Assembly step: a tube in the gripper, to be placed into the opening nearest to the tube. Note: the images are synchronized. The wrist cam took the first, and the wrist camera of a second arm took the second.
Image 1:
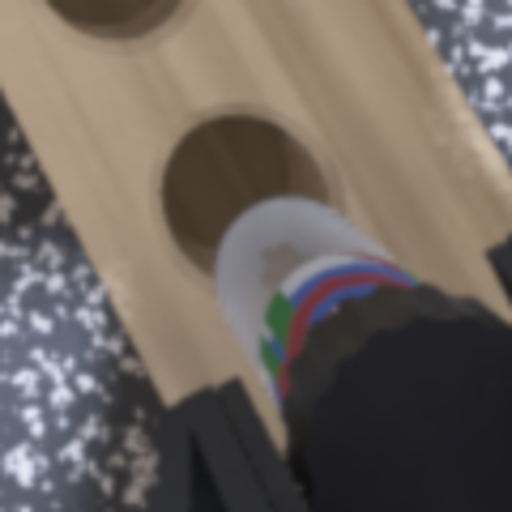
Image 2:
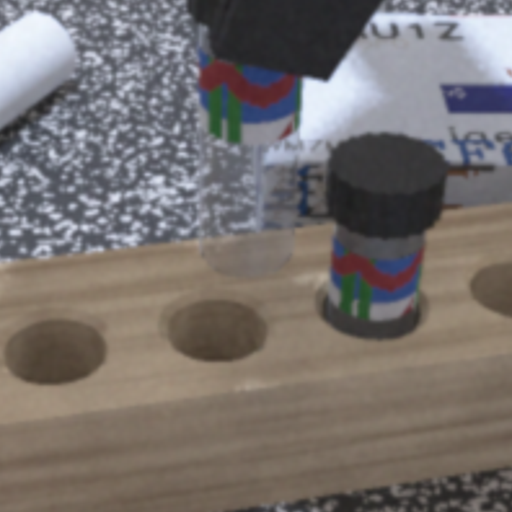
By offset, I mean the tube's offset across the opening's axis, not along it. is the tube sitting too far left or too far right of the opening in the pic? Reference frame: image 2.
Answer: too far right

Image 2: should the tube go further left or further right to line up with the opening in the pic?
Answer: further left

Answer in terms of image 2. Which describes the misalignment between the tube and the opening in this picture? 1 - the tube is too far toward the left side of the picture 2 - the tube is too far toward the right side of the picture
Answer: 2
